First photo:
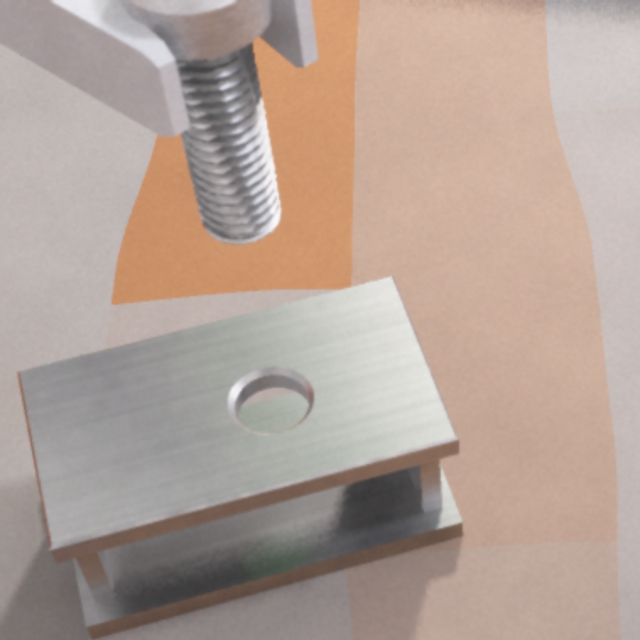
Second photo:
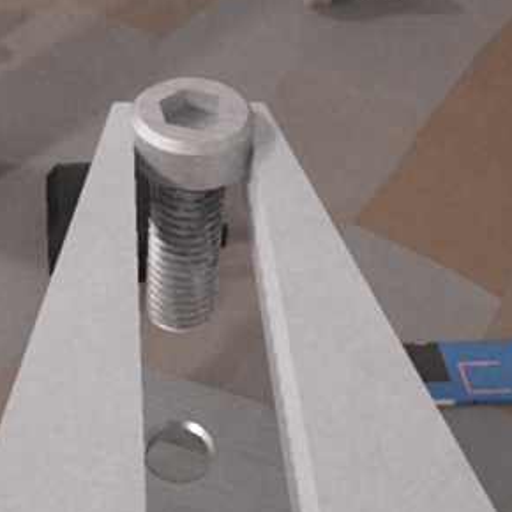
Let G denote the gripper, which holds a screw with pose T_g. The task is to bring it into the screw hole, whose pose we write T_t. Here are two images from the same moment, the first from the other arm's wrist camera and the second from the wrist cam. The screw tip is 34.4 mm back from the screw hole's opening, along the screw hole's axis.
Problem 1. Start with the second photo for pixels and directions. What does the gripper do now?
Move the screw 1.2 mm to the right. Then slide it straight in.
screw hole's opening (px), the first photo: [271, 400]
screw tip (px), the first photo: [241, 217]
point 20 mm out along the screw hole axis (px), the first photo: [250, 303]
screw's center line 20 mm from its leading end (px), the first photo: [215, 85]
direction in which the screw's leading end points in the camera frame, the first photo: [0.04, 0.57, 0.82]
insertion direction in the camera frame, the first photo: [0.04, 0.57, 0.82]
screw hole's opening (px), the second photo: [177, 450]
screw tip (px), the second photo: [179, 309]
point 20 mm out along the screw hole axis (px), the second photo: [183, 372]
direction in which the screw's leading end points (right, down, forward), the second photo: [0.00, 0.78, 0.62]
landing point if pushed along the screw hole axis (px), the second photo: [170, 450]
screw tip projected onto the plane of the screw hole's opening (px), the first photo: [277, 396]
